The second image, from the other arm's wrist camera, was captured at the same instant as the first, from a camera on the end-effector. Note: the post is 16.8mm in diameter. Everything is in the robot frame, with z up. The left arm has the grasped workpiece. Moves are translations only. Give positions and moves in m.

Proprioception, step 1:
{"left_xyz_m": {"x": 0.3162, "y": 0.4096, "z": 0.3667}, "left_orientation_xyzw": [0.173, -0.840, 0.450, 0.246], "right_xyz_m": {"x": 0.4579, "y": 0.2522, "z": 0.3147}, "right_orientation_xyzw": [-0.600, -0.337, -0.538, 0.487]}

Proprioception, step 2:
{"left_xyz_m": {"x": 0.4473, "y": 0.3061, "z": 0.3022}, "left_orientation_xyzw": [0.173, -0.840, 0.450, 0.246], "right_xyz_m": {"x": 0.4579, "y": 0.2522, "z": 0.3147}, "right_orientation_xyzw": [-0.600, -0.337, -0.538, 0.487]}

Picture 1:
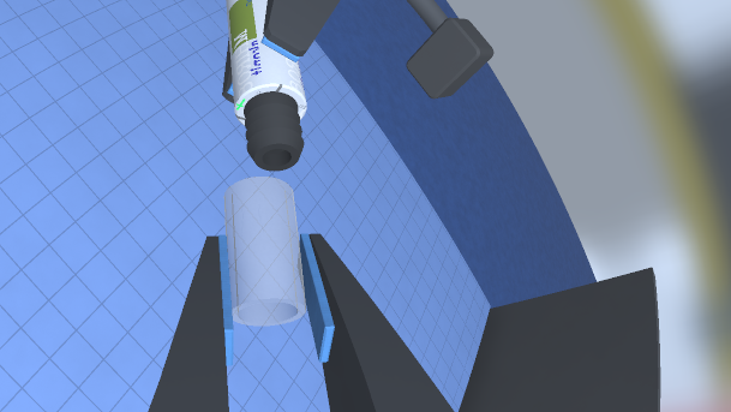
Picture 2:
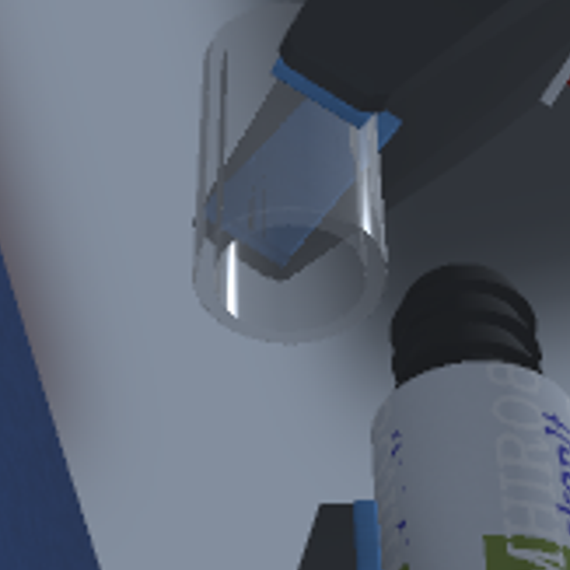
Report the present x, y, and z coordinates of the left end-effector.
{"x": 0.4473, "y": 0.3061, "z": 0.3022}
